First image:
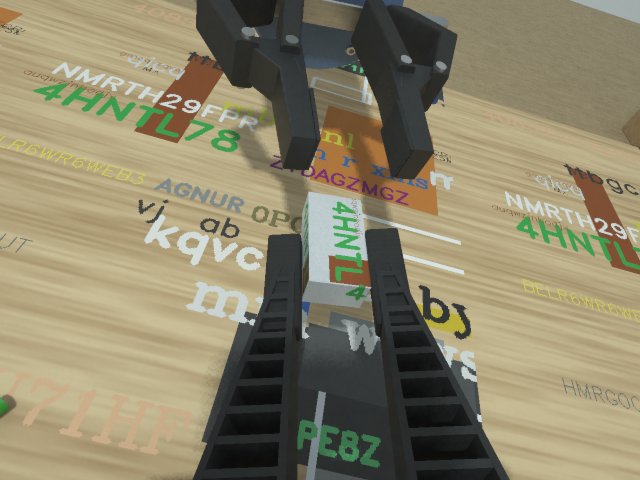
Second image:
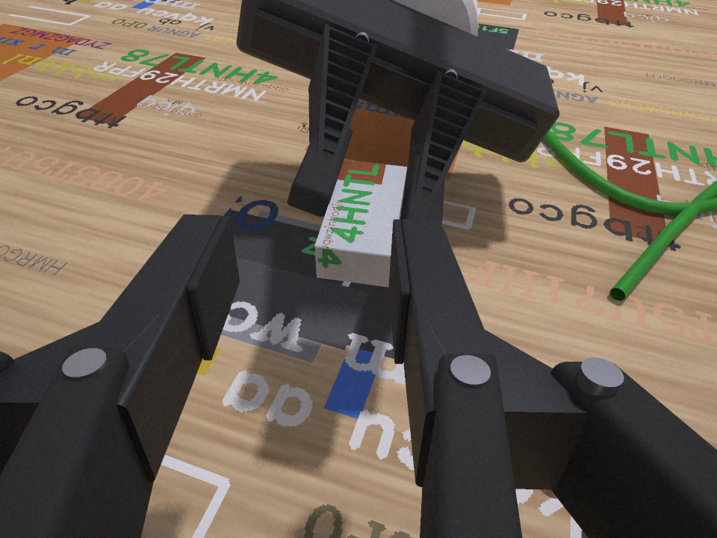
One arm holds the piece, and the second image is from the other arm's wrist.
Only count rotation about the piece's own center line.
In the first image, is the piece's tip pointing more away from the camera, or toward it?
Away
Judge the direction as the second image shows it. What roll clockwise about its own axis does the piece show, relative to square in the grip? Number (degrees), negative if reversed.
-17
